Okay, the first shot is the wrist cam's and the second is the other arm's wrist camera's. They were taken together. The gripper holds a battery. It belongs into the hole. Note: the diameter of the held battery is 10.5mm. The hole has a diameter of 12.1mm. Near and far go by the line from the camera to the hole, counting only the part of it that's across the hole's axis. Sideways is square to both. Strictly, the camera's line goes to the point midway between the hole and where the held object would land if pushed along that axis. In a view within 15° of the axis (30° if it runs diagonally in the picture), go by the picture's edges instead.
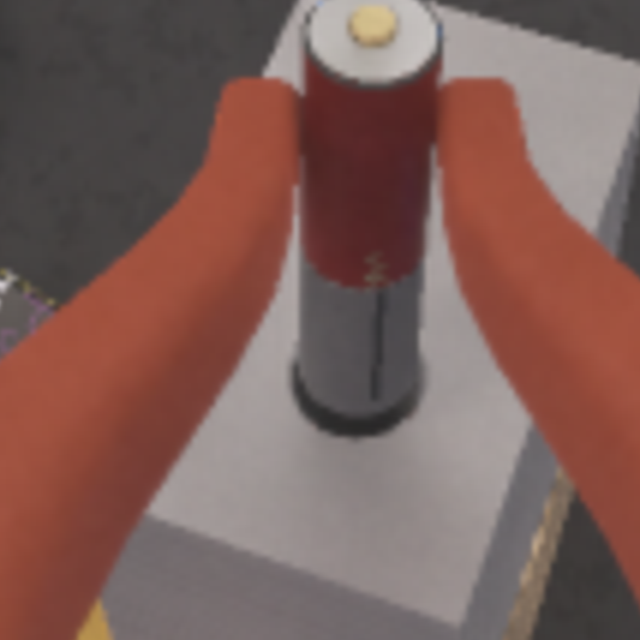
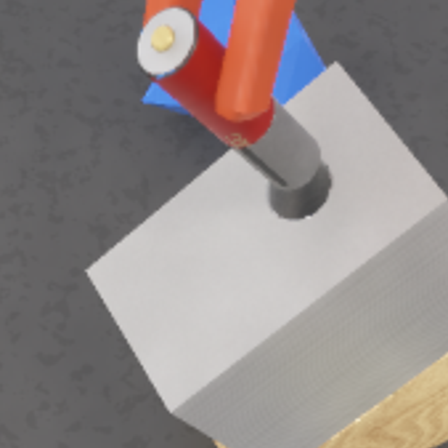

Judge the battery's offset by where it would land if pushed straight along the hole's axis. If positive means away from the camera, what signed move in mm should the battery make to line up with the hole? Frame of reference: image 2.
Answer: -0.9 mm
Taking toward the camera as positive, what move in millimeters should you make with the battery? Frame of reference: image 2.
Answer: 0.9 mm
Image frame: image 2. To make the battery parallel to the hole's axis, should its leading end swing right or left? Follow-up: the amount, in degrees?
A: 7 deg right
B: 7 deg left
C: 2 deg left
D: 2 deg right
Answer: B
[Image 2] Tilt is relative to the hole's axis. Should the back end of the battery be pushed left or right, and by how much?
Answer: Right, 7°
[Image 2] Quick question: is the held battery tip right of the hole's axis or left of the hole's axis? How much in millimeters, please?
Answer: Right, 1.9 mm
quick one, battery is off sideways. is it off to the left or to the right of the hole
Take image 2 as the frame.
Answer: to the right
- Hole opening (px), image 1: (357, 374)
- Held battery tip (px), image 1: (357, 366)
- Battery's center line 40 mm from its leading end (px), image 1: (371, 68)
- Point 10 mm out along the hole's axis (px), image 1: (356, 323)
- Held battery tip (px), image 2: (294, 162)
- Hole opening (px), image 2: (298, 187)
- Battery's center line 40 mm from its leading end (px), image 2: (179, 54)
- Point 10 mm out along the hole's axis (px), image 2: (280, 161)
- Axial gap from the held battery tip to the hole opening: 5.9 mm
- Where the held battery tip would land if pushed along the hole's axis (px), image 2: (304, 177)
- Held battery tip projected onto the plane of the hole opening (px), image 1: (358, 396)
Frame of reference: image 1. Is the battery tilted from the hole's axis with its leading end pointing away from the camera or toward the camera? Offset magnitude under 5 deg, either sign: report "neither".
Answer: Toward
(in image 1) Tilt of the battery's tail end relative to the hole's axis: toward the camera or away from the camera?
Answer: Away
